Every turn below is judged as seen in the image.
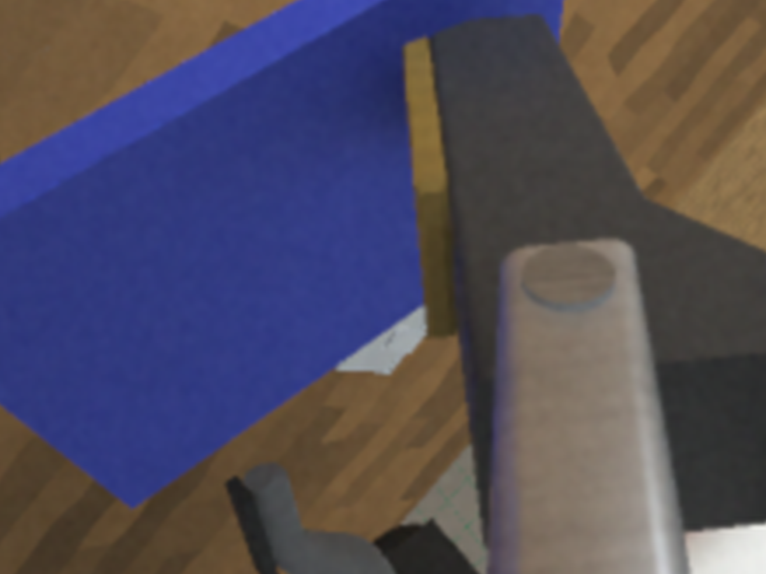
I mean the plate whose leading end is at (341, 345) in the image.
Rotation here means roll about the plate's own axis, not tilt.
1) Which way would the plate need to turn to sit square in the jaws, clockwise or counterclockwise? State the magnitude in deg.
clockwise, 32 degrees
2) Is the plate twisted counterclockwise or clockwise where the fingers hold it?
counterclockwise
